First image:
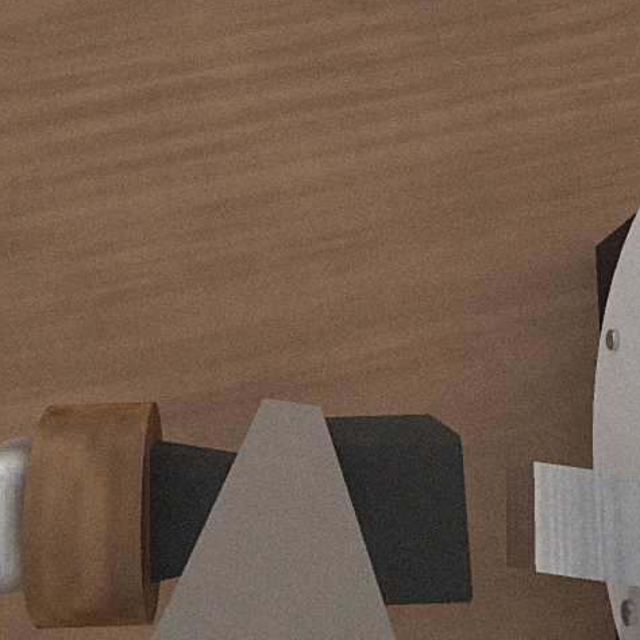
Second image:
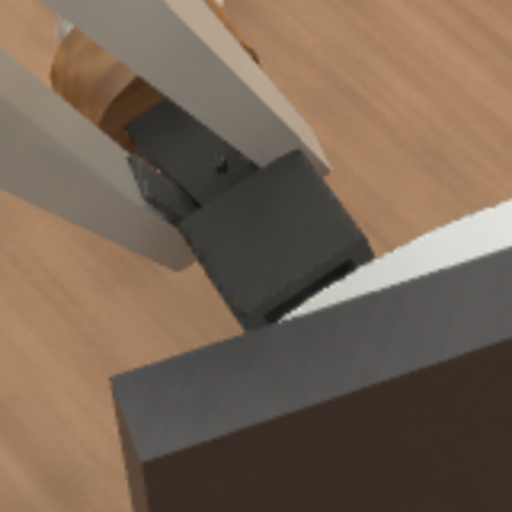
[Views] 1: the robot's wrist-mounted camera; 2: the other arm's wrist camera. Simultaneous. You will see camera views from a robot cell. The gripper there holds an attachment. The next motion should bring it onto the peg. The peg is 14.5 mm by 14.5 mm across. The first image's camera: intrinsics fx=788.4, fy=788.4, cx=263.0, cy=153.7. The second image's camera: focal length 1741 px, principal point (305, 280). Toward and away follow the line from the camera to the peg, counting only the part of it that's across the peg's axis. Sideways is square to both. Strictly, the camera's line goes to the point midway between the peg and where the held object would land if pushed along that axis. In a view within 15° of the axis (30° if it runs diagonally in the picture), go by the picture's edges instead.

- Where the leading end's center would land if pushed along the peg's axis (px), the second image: (344, 364)
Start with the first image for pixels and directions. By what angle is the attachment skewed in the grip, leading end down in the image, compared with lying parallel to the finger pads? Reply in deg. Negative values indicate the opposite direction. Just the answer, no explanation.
-8
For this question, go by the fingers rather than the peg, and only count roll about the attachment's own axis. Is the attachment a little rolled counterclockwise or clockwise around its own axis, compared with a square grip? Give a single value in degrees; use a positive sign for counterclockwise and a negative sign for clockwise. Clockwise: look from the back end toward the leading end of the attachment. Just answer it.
14
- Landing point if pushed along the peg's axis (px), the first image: (519, 508)
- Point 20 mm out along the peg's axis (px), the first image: (388, 497)
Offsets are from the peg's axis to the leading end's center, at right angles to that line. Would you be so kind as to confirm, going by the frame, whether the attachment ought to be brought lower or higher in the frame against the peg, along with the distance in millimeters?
Lower, 1.0 mm
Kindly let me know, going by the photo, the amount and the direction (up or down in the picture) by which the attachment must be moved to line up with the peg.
Down, 1.0 mm
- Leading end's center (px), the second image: (318, 308)
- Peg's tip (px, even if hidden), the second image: (338, 365)
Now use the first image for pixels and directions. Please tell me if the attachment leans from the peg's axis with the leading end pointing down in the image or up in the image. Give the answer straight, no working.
Up
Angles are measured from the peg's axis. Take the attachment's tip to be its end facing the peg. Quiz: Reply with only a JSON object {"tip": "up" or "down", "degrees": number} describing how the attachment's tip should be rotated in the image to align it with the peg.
{"tip": "down", "degrees": 9}
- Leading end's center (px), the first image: (448, 498)
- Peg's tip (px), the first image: (519, 515)
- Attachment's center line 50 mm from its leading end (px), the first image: (124, 509)
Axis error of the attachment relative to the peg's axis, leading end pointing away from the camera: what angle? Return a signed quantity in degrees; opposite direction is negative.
0
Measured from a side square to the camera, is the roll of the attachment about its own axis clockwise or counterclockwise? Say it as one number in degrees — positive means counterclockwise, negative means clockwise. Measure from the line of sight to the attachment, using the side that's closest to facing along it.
-14
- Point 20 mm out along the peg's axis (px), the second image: (290, 261)
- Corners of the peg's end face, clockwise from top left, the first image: (506, 468), (534, 461), (535, 571), (506, 566)
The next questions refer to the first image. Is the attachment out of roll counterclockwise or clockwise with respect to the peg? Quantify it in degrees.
Clockwise, 15°
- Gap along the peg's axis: 10.7 mm
